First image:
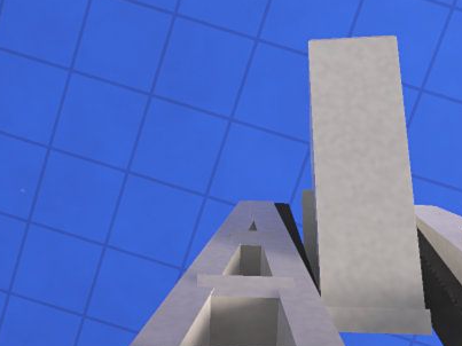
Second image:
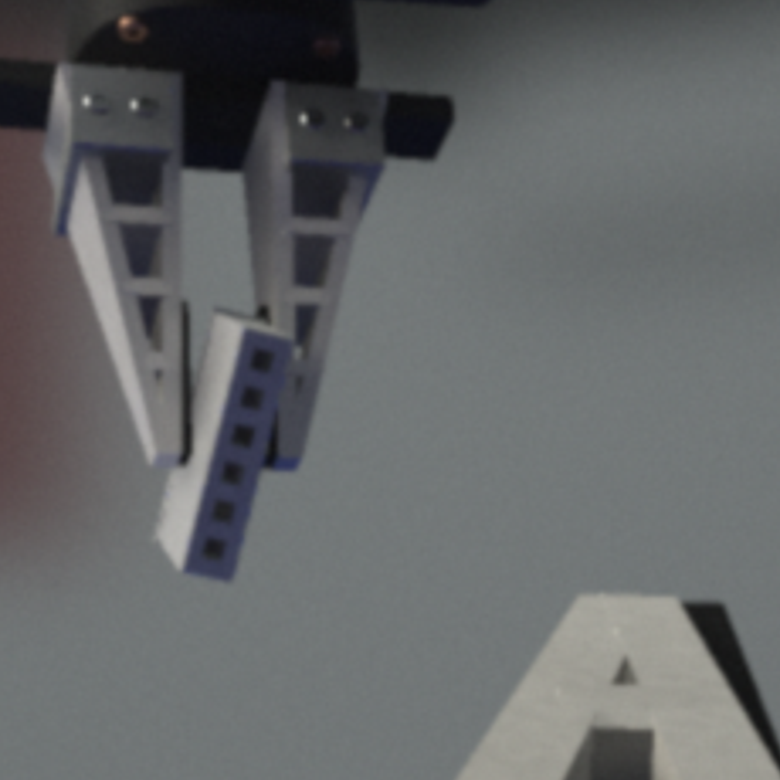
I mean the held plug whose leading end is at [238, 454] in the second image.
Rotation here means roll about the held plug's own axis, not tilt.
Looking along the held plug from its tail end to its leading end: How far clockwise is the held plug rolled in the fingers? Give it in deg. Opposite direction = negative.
-10
